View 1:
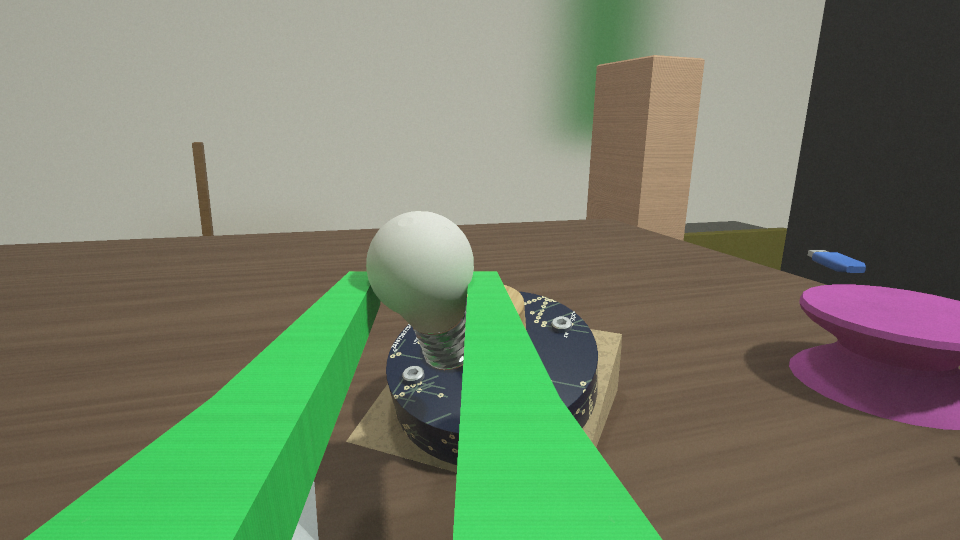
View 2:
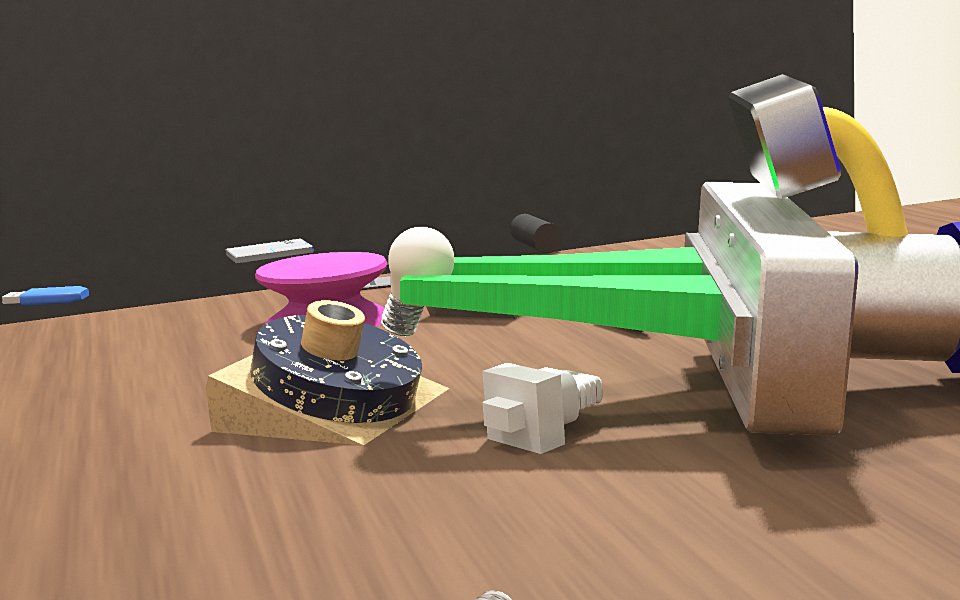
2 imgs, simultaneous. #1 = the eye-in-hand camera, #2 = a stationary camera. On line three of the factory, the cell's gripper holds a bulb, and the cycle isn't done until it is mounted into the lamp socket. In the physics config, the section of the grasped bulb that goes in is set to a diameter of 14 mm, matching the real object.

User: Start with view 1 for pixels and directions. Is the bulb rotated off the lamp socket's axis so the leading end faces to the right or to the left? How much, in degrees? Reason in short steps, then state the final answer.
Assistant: Leading end at x=450, y=350
30 mm back along its center line: x=419, y=262
If it were straight, that would be at x=433, y=252
The difference has a component of 14.0 px to the left
At about 4.4 px/mm, that's 14.0 / 4.4 = 3.2 mm
Its back end leans asin(3.2 / 30) = 6° that way, so its leading end points to the right
=> right, 6°
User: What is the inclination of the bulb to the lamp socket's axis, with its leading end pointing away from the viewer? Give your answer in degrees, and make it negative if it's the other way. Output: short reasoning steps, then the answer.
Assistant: If it were straight, the bulb would be seen about 50° from end-on
It's seen about 45° from end-on
Its back end leans 50 - 45 = 5° toward the viewer, so its leading end points away from the viewer
=> 5
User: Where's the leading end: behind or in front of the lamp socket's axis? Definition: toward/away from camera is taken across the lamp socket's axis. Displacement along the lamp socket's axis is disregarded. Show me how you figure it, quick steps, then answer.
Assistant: View 1: leading end at x=450, y=350, lamp socket at x=486, y=303
View 2: leading end at x=397, y=326, lamp socket at x=336, y=312
Let g be the gap along the axis, d the offset away from view 1's camera, and s the offset to the right in view 1
s ≈ -11.9 mm
In view 1 it looks -11.0 mm out along the axis: 0.81 g + 0.59 d + 0.03 s = -11.0
In view 2 it looks 23.4 mm across the axis (right is positive): -1.0 d - 0.01 s = 23.4
Solving: g = 3.8 mm, d = -23.3 mm
=> in front
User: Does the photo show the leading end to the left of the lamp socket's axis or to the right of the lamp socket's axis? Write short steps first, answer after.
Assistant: Leading end at x=450, y=350, lamp socket at x=486, y=303
Gap along the axis ≈ 3.8 mm
Pushed straight in, it lands at x=452, y=361
Its miss has a component of 42.2 px to the left
Scale that way ≈ 3.55 px/mm
Offset = 42.2 / 3.55 = 11.9 mm
=> left
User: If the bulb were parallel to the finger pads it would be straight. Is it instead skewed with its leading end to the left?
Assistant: no
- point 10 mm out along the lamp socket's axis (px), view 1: x=483, y=275
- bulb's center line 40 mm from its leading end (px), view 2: x=430, y=234
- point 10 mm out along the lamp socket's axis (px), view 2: x=341, y=288
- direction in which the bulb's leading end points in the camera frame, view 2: [-0.32, 0.84, 0.43]
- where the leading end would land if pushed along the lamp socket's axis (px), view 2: x=395, y=335
